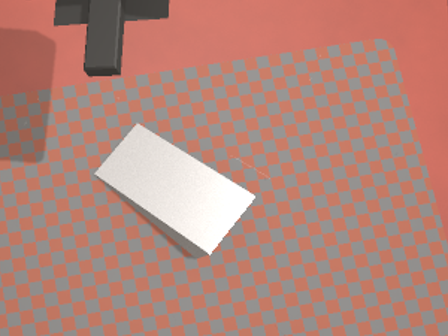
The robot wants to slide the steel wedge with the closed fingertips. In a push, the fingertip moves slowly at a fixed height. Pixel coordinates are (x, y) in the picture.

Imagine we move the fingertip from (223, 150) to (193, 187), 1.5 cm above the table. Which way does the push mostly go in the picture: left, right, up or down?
down

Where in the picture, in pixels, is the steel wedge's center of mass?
(184, 198)

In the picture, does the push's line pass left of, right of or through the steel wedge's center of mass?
Through it

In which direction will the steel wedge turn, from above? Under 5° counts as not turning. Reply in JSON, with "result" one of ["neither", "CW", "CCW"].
{"result": "neither"}
